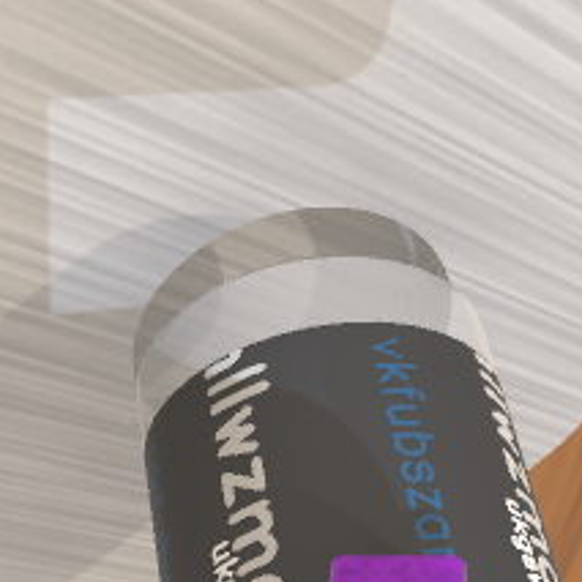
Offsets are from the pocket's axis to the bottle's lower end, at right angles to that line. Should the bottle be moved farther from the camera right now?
Yes

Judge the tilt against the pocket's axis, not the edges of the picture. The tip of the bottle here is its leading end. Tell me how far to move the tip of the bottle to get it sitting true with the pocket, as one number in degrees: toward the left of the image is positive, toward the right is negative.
8°

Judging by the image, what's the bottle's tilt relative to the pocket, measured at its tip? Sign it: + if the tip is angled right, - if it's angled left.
8°

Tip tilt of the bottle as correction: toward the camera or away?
As correction, the tip should be tilted 6° away from the camera.

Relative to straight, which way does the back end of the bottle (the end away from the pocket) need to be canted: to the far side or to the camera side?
Camera side
